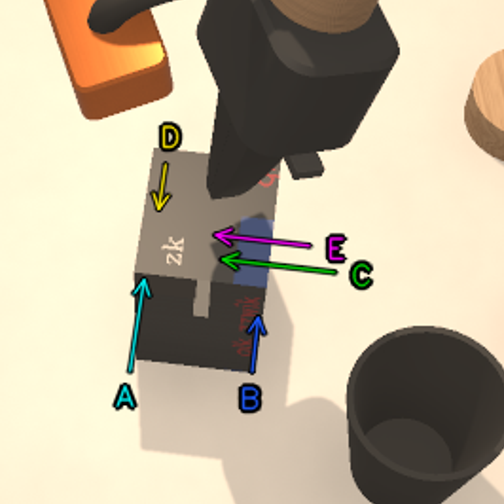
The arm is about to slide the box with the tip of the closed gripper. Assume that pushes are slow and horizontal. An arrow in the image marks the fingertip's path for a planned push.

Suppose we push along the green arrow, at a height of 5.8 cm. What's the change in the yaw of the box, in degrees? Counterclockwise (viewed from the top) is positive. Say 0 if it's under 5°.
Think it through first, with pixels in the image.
The push goes from [334, 272] to [222, 259].
In the image, it goes mostly left.
The center of mass is at [205, 264]. Projected to the push's height, it's at [206, 256].
The push's line passes through the center of mass.
Pushing left, through the center of mass, slides it with almost no turn.
Answer: 0
